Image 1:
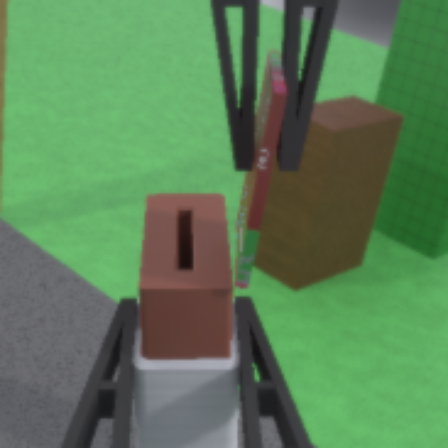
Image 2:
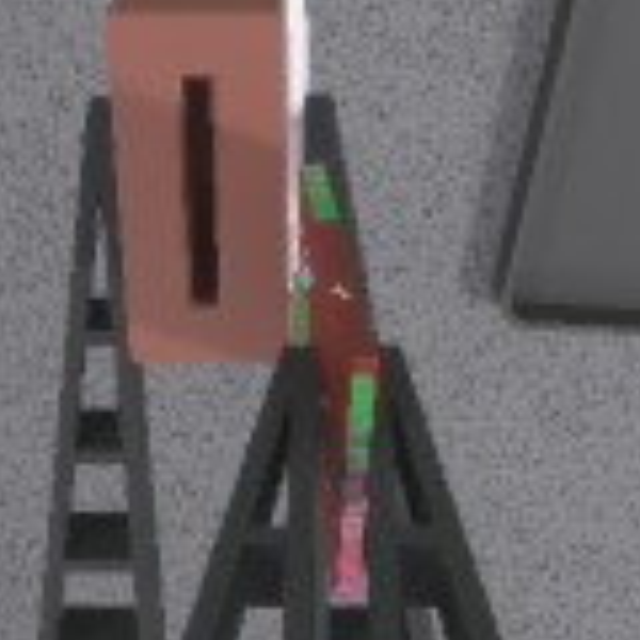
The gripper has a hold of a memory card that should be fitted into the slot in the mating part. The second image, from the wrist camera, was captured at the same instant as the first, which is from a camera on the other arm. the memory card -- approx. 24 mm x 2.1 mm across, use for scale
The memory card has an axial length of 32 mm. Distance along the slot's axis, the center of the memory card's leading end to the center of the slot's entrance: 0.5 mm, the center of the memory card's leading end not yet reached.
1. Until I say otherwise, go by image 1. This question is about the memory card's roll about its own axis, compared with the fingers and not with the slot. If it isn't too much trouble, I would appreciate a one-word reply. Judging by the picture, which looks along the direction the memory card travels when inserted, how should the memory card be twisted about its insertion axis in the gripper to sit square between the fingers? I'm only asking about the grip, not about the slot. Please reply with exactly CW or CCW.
CCW
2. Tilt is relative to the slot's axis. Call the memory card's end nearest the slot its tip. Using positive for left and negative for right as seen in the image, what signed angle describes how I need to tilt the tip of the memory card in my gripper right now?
-8°
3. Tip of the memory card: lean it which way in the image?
Right
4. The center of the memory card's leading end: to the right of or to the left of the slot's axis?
Right
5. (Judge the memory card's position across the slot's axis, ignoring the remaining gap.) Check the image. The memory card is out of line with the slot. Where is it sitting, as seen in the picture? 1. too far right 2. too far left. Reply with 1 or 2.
1
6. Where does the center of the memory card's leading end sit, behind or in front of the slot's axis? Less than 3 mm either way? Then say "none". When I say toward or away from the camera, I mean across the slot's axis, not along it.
In front
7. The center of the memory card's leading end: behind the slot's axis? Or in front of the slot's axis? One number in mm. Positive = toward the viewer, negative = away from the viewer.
7.7
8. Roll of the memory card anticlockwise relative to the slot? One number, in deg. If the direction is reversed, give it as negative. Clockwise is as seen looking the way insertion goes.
-3
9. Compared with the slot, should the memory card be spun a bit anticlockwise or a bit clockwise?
anticlockwise
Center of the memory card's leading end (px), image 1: (241, 255)
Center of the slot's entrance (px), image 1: (185, 236)
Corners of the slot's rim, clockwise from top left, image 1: (179, 207), (192, 207), (193, 269), (178, 269)
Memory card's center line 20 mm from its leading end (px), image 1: (262, 144)
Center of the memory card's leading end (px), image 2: (305, 275)
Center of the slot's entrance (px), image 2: (201, 199)
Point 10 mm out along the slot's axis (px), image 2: (194, 256)
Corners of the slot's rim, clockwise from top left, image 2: (181, 80), (209, 80), (219, 309), (193, 309)
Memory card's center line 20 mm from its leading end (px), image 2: (334, 396)
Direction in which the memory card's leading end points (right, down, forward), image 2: [-0.13, -0.54, 0.83]
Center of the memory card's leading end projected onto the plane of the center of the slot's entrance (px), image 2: (305, 272)
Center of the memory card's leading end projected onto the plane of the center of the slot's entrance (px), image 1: (241, 257)
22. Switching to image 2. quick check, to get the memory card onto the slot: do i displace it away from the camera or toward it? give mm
toward the camera, 7.2 mm
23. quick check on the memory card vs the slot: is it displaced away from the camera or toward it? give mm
away from the camera, 7.2 mm
